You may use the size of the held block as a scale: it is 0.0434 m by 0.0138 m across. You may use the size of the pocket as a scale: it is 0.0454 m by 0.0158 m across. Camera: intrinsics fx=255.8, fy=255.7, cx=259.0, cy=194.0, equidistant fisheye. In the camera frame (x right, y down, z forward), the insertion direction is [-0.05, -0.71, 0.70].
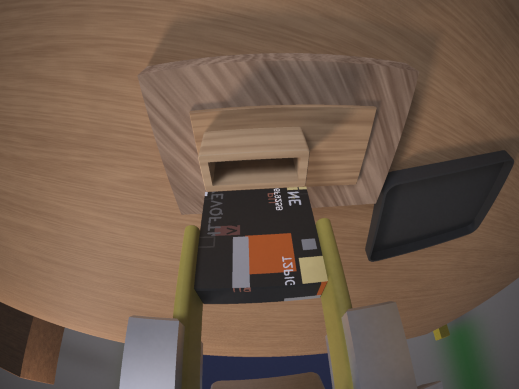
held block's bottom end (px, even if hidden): [256, 199]
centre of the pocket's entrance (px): [254, 171]
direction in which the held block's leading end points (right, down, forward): [-0.05, -0.71, 0.70]
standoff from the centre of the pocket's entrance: 20.0 mm
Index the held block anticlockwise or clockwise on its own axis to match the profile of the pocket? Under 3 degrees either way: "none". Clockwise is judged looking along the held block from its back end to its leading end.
none
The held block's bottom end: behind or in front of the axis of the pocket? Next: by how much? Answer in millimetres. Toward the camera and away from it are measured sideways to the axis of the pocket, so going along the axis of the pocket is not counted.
in front, 0.9 mm
